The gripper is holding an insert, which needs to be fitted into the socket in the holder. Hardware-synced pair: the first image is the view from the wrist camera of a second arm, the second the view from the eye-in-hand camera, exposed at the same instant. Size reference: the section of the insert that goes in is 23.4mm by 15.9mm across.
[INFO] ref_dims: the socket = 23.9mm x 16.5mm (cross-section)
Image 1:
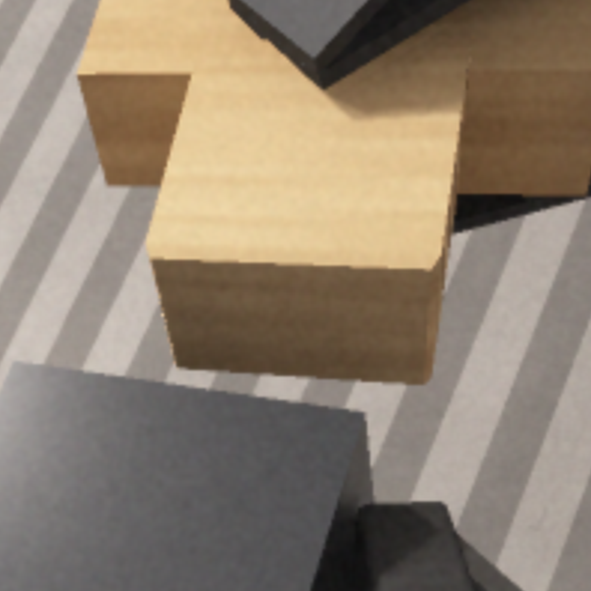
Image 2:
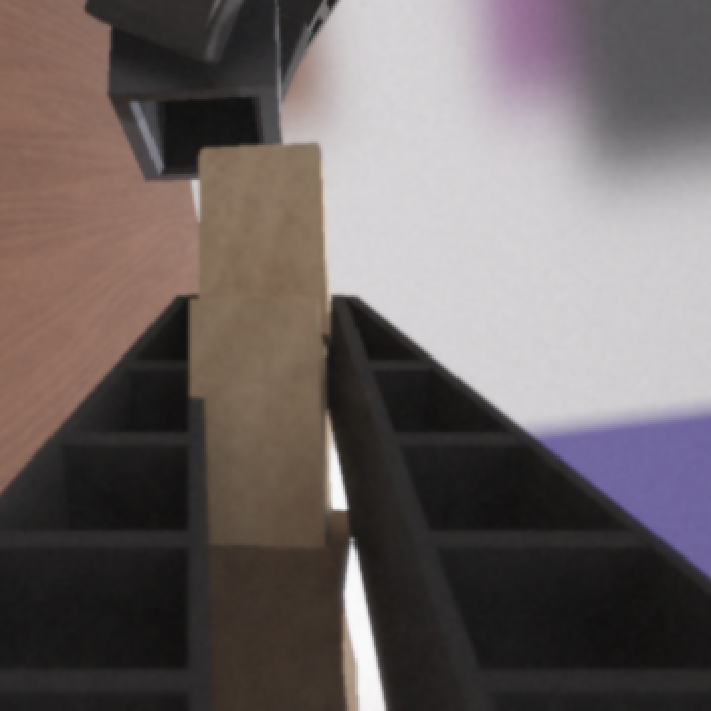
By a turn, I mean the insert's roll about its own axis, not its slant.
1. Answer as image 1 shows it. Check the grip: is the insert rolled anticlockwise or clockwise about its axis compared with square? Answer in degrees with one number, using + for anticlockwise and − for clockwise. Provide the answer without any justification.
-10
